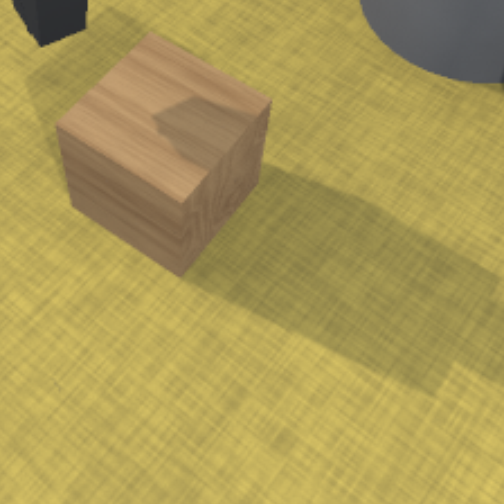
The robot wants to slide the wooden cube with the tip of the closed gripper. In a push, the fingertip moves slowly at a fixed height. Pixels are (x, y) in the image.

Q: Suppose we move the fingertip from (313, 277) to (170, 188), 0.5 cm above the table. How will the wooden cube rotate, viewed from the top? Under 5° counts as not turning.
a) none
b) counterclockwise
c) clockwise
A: a
